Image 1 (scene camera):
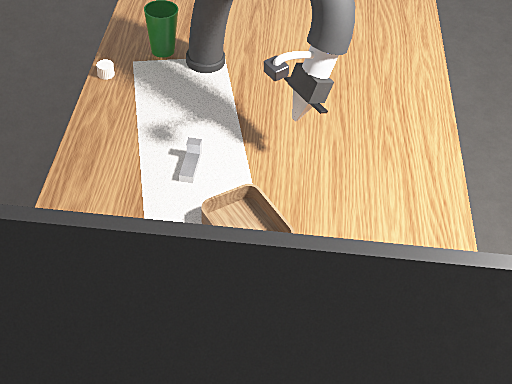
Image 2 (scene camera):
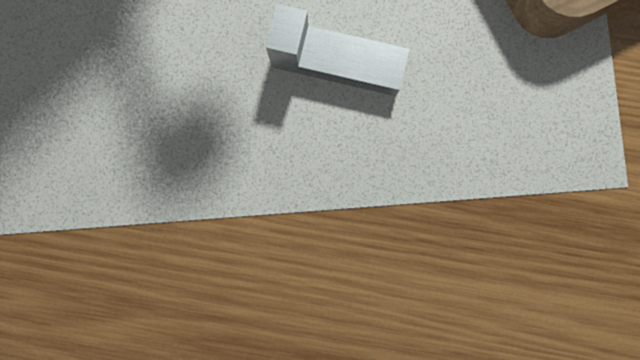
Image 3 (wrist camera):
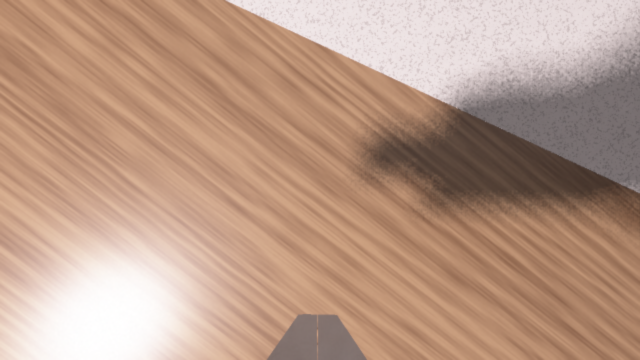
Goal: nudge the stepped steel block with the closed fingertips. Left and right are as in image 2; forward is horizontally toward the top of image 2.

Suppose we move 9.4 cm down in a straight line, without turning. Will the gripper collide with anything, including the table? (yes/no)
yes
